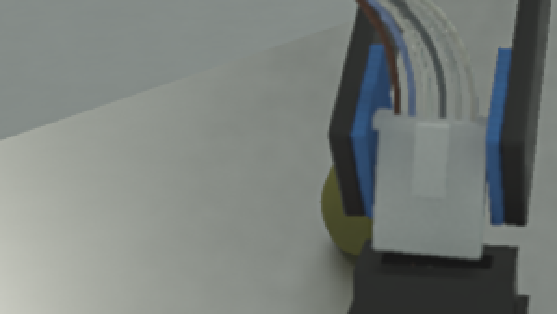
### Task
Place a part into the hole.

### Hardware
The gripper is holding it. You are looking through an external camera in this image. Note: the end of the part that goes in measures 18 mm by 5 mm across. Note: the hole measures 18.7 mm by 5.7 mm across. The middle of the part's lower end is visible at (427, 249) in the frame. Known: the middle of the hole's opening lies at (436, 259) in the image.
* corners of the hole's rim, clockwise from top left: (384, 249), (493, 254), (491, 269), (379, 263)
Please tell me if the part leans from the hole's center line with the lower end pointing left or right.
left
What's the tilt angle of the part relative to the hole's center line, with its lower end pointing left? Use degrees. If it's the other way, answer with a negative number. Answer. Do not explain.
4
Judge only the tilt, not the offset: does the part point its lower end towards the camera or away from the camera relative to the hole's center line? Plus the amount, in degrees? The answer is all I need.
towards, 3°
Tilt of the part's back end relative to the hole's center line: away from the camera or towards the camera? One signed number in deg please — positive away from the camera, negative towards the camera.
3
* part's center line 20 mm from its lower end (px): (434, 136)
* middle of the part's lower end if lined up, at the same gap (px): (436, 250)
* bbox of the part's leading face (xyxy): [372, 239, 481, 260]
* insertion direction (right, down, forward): [0.04, 0.92, 0.38]
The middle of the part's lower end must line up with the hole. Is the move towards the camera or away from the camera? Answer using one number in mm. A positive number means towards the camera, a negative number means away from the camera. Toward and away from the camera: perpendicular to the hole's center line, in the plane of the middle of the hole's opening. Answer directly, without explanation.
0.5
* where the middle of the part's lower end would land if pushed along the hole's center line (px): (427, 257)
